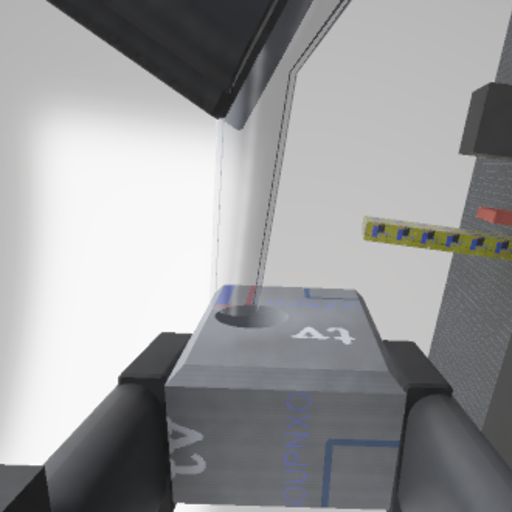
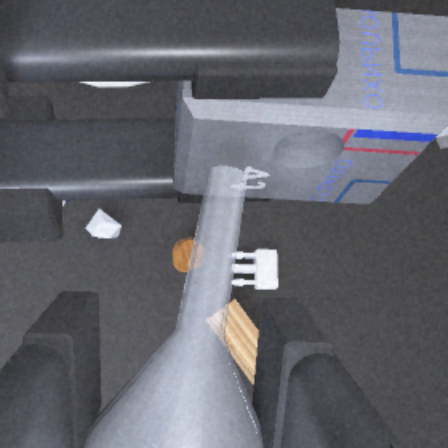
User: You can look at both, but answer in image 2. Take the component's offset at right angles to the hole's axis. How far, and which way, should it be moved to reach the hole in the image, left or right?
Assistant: 16.0 mm right
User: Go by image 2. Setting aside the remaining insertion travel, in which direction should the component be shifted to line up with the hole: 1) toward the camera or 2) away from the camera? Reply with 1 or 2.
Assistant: 2
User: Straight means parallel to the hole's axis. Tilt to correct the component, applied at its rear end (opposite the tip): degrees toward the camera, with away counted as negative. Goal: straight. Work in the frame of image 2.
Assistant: 5°
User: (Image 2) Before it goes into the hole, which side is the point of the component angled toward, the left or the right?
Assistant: It's angled toward the right.
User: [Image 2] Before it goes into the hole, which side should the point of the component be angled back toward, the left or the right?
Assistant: It should be angled back toward the left.
